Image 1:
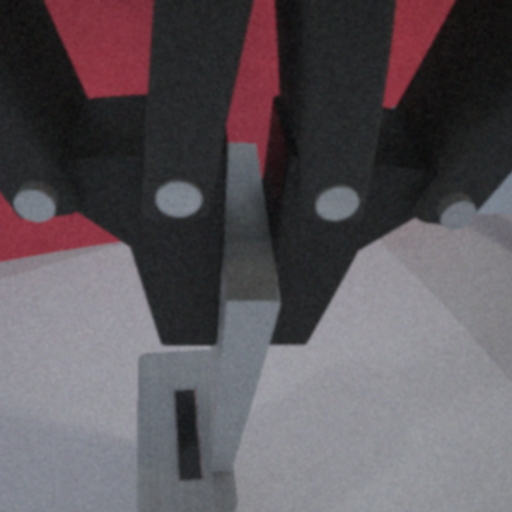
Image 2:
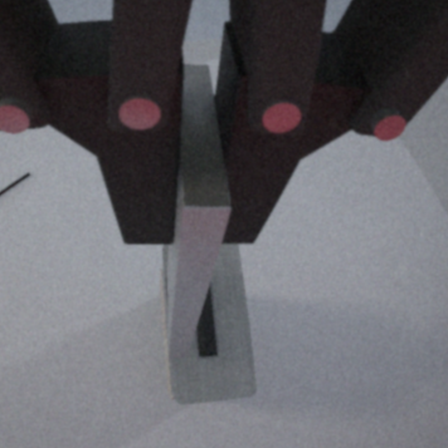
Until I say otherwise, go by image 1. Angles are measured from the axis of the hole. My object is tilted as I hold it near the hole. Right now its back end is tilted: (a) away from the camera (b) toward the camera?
b
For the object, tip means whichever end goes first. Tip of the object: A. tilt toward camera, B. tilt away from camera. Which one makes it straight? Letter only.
A
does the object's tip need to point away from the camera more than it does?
no
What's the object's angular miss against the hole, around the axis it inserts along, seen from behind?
4 degrees clockwise
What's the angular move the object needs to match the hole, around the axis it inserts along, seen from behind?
4 degrees counterclockwise
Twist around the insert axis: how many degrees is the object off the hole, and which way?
4°, clockwise
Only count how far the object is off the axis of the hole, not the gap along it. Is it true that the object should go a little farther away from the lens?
No
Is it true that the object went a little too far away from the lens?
Yes
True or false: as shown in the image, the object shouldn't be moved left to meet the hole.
False
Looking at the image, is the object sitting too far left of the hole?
No
